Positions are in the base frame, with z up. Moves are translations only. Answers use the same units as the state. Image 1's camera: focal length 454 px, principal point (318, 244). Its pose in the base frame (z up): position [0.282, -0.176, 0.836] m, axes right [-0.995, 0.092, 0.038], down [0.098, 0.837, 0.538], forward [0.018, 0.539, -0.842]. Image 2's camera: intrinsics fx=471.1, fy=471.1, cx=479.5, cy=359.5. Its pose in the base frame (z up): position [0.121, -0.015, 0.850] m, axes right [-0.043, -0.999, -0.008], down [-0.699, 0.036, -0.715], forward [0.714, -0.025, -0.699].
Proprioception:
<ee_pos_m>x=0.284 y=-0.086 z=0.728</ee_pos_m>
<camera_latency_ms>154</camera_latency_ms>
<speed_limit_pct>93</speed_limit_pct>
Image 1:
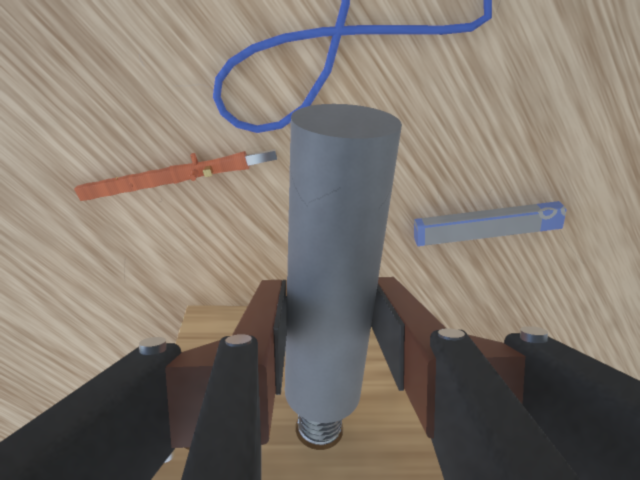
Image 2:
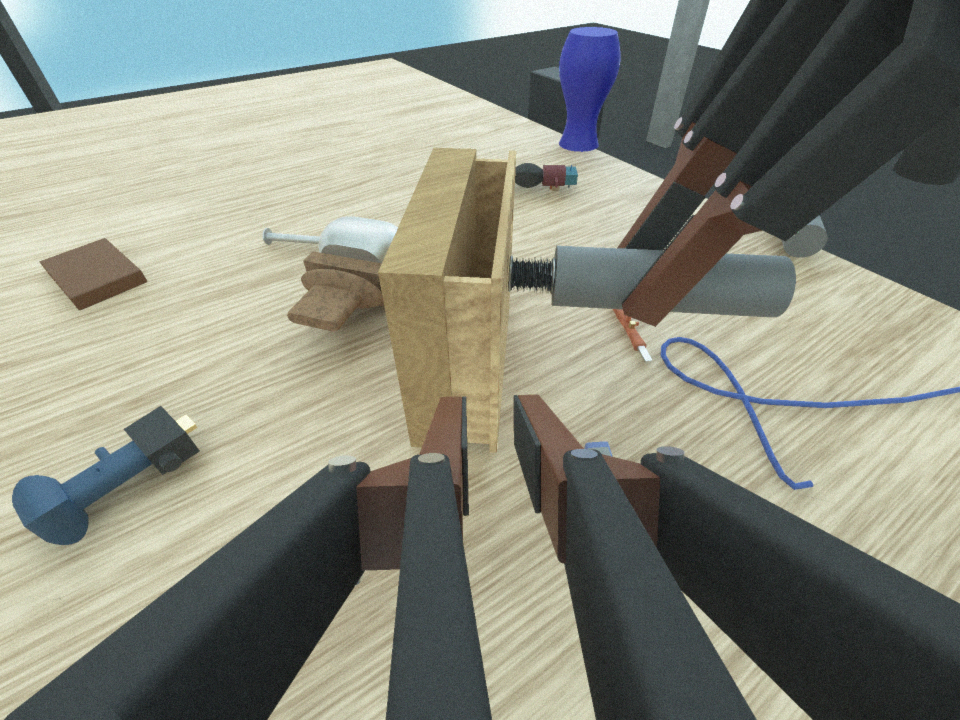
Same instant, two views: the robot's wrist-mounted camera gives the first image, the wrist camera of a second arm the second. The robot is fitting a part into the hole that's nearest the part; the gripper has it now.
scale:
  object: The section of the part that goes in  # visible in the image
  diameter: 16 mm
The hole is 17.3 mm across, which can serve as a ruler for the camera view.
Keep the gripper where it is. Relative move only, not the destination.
x=0.000 y=0.000 z=0.000

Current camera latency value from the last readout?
154 ms
